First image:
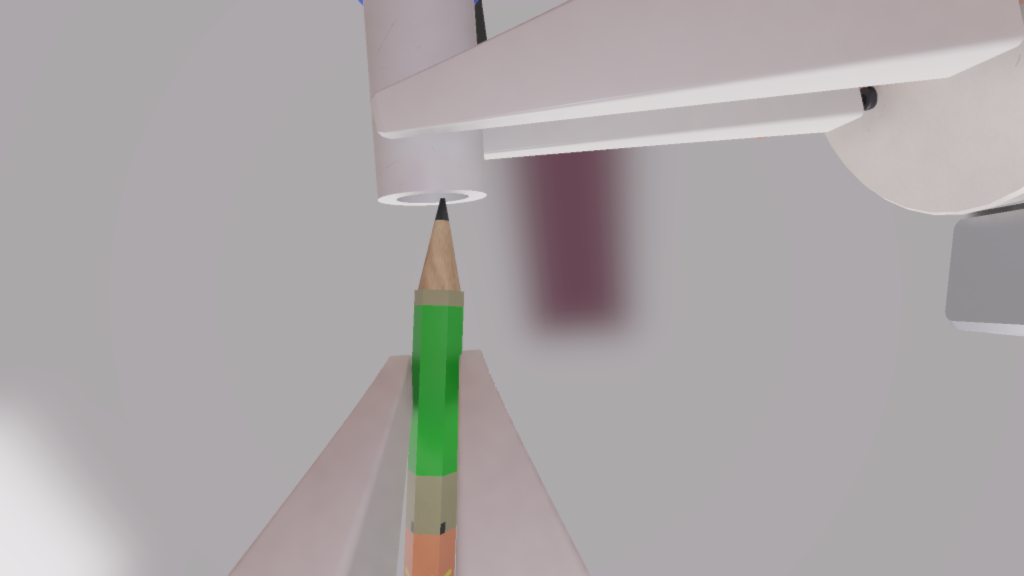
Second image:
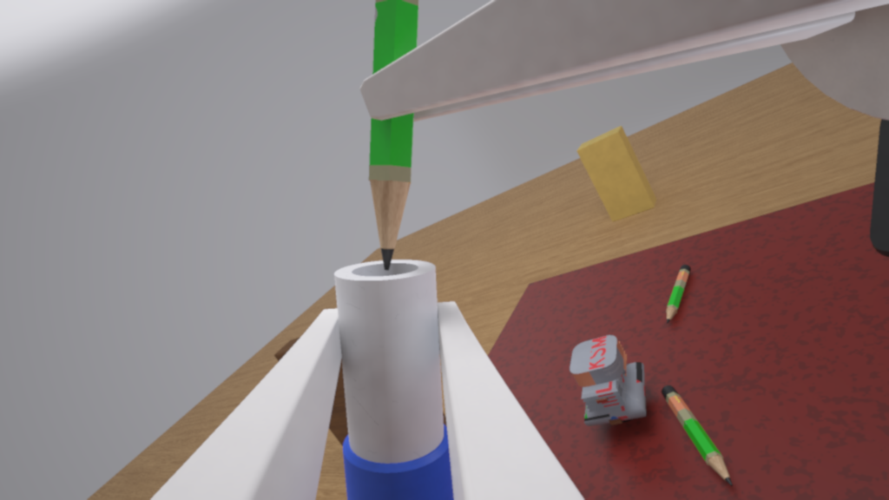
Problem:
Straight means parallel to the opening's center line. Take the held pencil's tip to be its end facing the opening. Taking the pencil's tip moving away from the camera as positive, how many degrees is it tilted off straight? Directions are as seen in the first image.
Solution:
5°

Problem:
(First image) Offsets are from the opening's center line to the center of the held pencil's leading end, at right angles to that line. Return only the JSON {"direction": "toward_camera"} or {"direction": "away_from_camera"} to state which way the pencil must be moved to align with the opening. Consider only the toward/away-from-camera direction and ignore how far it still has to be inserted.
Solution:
{"direction": "away_from_camera"}

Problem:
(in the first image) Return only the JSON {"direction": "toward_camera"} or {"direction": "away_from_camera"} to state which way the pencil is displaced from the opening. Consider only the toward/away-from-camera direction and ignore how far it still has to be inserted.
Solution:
{"direction": "toward_camera"}

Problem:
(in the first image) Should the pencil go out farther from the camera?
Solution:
Yes

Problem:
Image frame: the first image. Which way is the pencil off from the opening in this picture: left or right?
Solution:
right

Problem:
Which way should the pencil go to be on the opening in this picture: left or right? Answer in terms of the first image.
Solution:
left

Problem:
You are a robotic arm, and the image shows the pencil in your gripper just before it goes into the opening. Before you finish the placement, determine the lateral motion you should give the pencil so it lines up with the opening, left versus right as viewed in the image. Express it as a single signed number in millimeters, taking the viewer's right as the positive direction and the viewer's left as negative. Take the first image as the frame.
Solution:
-1.9 mm

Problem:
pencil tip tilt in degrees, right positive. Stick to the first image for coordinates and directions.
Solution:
6
